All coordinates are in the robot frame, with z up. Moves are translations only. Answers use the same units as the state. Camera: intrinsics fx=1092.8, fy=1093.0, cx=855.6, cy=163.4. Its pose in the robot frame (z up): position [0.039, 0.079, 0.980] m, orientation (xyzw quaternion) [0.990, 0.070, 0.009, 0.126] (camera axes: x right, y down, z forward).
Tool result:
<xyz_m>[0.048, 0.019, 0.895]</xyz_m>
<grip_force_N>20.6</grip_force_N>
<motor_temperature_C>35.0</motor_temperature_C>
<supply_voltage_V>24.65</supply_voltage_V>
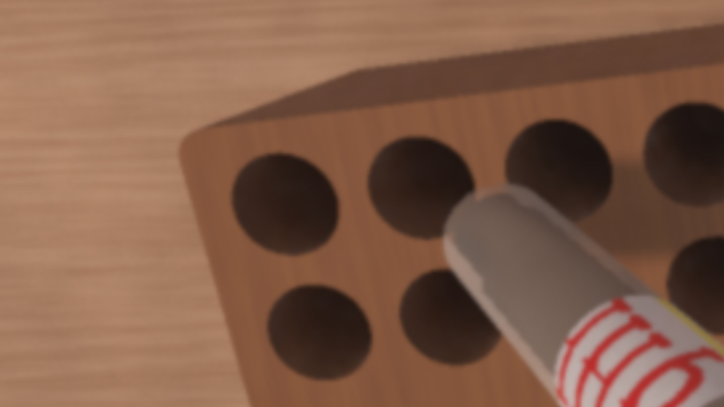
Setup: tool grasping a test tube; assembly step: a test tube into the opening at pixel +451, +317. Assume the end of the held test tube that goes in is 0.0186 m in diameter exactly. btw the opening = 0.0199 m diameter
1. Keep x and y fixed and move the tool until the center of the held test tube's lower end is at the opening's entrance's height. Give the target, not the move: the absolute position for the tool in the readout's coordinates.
[0.048, 0.019, 0.881]
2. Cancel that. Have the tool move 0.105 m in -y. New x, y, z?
[0.048, -0.086, 0.895]
